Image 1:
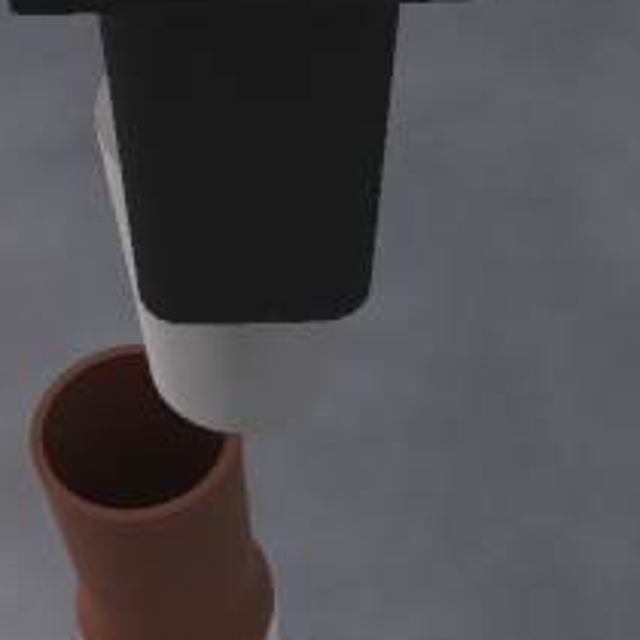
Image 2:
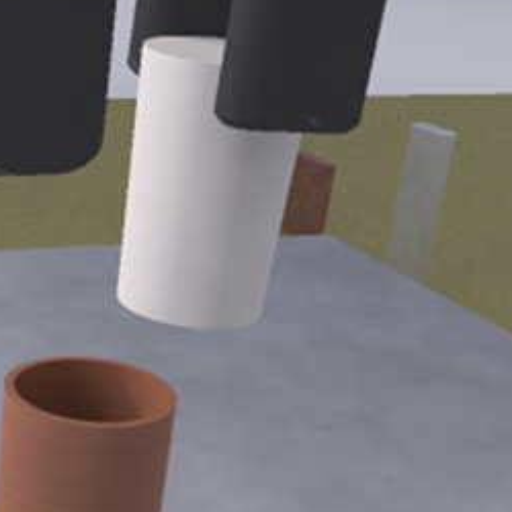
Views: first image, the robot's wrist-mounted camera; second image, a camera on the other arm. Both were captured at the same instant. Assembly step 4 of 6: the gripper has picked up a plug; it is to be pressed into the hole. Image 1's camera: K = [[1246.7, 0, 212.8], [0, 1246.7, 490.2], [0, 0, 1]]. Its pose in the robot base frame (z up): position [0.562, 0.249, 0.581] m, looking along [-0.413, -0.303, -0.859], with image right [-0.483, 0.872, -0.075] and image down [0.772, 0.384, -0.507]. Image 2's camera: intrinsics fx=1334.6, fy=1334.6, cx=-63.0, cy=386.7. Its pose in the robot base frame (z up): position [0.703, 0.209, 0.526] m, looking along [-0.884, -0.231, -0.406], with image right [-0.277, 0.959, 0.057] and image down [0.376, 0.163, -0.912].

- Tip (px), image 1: (243, 355)
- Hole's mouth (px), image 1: (134, 428)
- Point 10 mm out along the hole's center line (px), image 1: (125, 388)
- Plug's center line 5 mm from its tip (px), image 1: (242, 332)
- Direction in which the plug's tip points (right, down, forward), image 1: [0.05, 0.51, 0.86]
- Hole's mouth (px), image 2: (90, 389)
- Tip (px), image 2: (188, 302)
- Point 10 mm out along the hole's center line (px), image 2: (96, 337)
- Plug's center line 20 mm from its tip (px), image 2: (206, 193)
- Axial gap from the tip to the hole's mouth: 16 mm
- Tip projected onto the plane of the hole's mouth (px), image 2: (176, 384)
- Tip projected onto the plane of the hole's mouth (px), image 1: (249, 420)
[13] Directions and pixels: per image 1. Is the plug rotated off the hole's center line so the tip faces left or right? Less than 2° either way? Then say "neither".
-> neither
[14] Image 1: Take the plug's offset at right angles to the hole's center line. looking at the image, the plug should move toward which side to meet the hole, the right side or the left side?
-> the left side
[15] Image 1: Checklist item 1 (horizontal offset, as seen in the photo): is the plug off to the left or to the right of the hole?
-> Right
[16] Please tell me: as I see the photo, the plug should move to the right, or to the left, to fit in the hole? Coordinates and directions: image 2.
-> To the left
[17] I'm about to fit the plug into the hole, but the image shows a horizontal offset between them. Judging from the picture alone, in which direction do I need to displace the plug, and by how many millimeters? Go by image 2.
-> Left, 15 mm.
